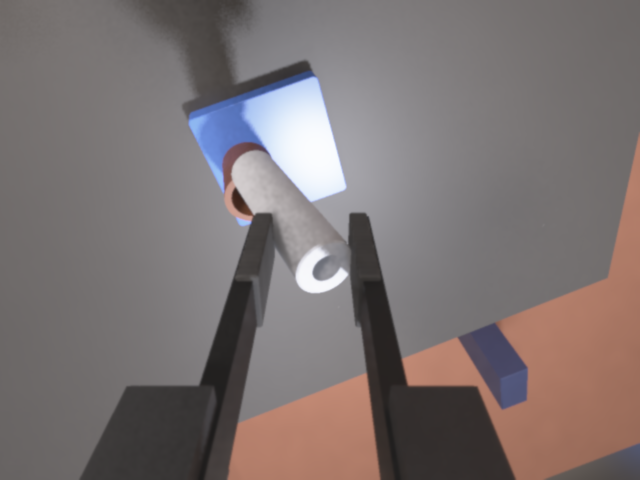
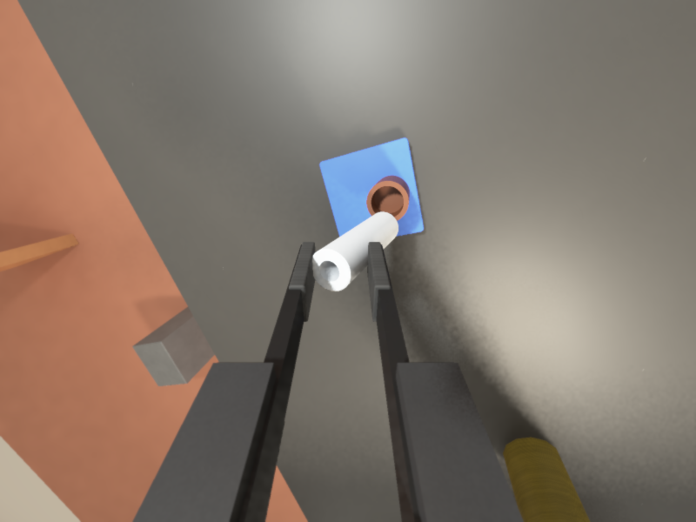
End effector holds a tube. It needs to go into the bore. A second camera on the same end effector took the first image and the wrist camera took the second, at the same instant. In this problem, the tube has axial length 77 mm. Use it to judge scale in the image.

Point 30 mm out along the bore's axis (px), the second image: (382, 212)
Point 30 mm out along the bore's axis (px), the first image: (259, 232)
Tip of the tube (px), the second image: (383, 227)
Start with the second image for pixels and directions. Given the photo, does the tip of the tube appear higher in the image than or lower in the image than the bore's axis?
Lower
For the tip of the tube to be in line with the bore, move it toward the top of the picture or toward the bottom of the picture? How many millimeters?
Up, 16 mm
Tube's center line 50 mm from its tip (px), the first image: (295, 227)
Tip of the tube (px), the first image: (254, 172)
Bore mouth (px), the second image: (387, 202)
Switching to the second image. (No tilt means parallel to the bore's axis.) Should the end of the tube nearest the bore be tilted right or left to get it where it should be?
left
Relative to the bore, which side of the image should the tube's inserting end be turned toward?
Left
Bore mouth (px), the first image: (253, 197)
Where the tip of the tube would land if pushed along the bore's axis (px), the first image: (253, 168)
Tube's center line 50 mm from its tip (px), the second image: (353, 251)
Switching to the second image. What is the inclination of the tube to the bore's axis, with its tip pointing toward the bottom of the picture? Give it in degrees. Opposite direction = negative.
-1
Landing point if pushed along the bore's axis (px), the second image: (383, 225)
